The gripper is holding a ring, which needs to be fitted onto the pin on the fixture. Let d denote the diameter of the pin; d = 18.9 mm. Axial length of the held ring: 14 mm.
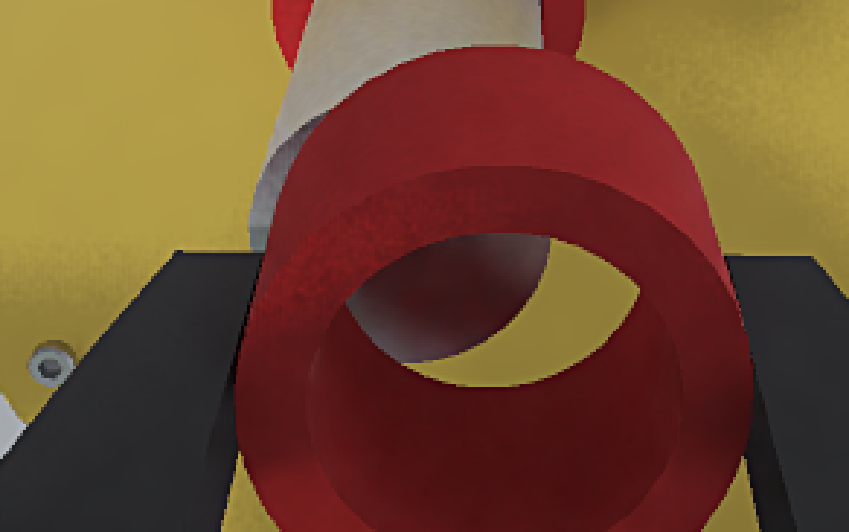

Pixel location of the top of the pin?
(400, 232)
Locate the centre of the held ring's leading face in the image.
(492, 246)
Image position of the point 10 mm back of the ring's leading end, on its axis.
(494, 350)
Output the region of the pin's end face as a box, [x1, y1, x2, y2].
[249, 95, 550, 363]
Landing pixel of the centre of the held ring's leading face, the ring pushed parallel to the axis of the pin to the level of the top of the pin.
(492, 229)
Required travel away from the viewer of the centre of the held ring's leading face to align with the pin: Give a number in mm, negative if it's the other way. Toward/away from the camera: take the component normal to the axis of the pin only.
+0.6
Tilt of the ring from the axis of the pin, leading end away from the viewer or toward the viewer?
away
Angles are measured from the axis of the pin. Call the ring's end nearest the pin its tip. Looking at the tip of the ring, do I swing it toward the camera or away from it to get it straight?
Toward
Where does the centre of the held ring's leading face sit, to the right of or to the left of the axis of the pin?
right
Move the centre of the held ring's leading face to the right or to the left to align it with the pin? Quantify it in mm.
left, 5.7 mm
